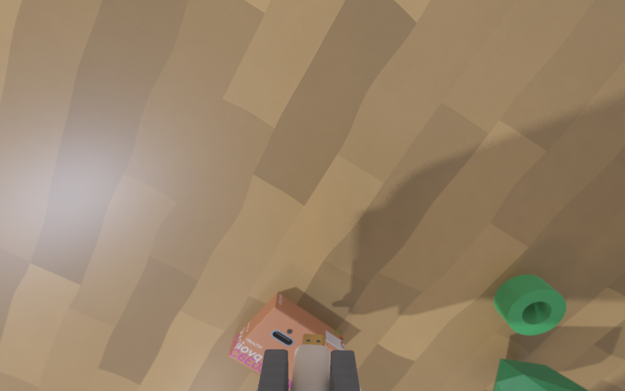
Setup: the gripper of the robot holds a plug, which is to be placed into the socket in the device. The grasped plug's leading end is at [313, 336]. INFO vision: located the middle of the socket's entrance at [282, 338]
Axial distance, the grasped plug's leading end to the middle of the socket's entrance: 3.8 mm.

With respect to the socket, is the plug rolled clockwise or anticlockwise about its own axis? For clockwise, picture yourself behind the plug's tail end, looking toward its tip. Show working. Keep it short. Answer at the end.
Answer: Across its tip, its midline runs from [302, 335] to [324, 336]
Matched to the socket, that would run from [305, 330] to [322, 342]
So it's rolled about 39° anticlockwise
=> Anticlockwise
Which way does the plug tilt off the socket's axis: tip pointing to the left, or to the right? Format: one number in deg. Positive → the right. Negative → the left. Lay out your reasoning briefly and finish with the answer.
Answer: Tip at [313, 336]
20 mm back along its center line: [310, 388]
If it were straight, that would be at [313, 387]
The difference has a component of 3.4 px to the left
At about 3.28 px/mm, that's 3.4 / 3.28 = 1.0 mm
Its tail end leans asin(1.0 / 20) = 3° that way, so its tip points to the right
=> 3
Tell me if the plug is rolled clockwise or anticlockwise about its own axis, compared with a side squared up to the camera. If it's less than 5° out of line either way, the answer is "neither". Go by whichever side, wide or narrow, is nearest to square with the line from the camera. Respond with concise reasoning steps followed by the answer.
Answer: Across its tip, its midline runs from [302, 335] to [324, 336]
Square to the camera, that would run from [302, 335] to [324, 337]
So it's rolled about 2° anticlockwise
=> neither
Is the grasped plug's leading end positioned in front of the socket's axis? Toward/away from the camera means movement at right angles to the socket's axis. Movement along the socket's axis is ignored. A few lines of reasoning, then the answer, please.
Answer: Tip at [313, 336], socket at [282, 338]
Gap along the axis ≈ 3.8 mm
Pushed straight in, it lands at [313, 328]
Its miss has a component of 11.3 px toward the viewer
Scale that way ≈ 2.04 px/mm
Offset = 11.3 / 2.04 = 5.5 mm
=> Yes
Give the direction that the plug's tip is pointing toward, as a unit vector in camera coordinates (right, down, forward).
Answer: [0.05, -0.35, 0.93]
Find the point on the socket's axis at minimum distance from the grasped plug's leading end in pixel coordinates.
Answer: [281, 346]
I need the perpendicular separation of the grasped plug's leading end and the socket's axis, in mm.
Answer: 12.9 mm
